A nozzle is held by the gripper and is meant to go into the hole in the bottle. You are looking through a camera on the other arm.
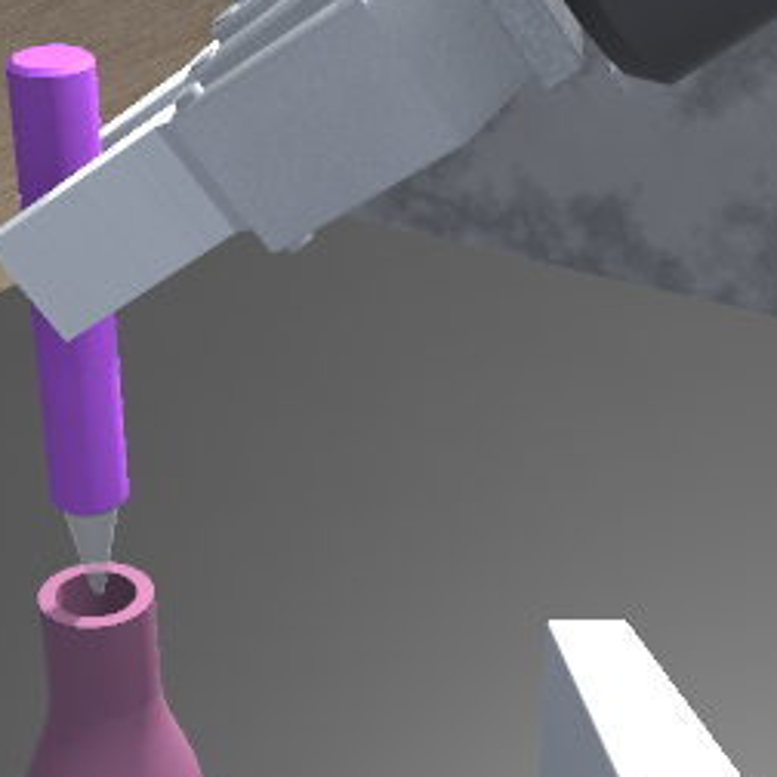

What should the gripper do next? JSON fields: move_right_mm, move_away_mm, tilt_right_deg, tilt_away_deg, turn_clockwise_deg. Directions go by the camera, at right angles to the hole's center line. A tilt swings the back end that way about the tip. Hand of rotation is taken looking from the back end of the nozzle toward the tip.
{"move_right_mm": -0.4, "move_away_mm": -0.7, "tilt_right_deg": 0, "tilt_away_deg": 0, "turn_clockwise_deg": 0}
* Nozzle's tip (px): [98, 590]
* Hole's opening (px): [96, 593]
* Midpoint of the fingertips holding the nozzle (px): [46, 261]
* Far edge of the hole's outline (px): [94, 571]
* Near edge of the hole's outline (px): [98, 617]
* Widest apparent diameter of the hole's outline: 82 px
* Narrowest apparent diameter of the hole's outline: 45 px
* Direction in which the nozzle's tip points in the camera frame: [0.03, 0.85, 0.52]
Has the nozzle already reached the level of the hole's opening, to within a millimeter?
Yes
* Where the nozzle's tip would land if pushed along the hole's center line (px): [98, 591]
